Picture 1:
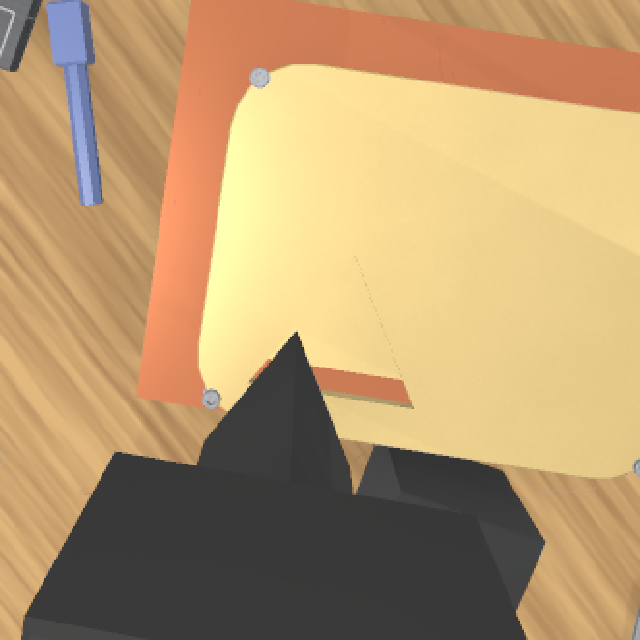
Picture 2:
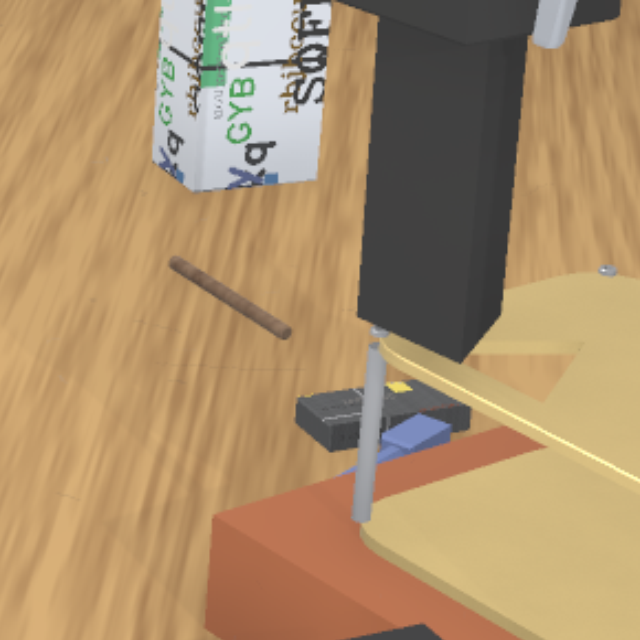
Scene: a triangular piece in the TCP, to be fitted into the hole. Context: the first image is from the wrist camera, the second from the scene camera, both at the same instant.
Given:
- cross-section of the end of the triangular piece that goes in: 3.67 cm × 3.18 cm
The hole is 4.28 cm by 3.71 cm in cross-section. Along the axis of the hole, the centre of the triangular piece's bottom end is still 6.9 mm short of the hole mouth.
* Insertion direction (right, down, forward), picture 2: [-0.09, 0.88, 0.47]
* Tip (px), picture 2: (439, 331)
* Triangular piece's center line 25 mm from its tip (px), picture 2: (447, 233)
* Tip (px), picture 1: (283, 412)
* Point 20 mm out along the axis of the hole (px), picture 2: (526, 285)
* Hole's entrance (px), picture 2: (516, 361)
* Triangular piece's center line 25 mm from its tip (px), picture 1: (279, 461)
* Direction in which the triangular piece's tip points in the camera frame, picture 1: [0.06, -0.09, 0.99]
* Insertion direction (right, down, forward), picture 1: [0.03, -0.10, 0.99]
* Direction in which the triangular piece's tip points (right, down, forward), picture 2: [-0.07, 0.89, 0.44]
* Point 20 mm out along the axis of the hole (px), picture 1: (345, 378)
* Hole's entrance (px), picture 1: (338, 349)
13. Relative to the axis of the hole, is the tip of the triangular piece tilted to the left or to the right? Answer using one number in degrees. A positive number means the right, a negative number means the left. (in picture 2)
1
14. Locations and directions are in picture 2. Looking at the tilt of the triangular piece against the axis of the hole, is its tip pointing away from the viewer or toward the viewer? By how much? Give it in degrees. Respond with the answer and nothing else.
1° toward
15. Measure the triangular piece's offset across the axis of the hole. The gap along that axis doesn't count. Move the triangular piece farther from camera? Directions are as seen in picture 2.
Yes
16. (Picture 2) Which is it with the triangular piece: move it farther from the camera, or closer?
Move it farther from the camera, 4 mm.
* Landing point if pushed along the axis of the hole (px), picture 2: (436, 357)
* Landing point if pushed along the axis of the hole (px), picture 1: (283, 401)
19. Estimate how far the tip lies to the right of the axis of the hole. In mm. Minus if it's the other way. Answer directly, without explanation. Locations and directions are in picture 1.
-16
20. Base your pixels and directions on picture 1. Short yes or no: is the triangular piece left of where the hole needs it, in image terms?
Yes
